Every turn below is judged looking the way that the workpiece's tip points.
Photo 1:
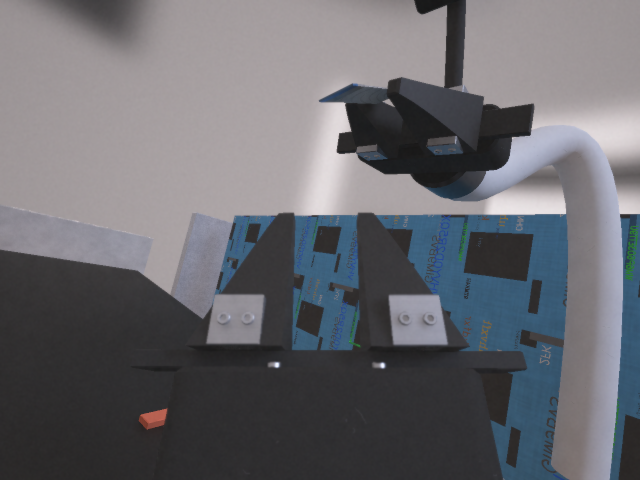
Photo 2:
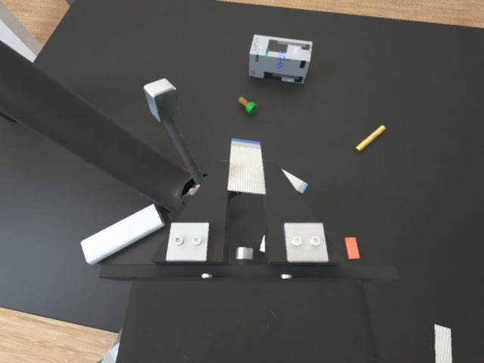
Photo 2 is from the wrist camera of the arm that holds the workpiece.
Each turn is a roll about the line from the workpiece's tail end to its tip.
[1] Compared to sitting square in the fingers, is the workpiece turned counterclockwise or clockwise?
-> clockwise
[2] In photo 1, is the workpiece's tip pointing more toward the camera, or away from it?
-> toward
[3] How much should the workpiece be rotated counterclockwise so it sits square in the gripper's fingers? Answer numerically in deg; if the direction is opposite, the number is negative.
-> 9
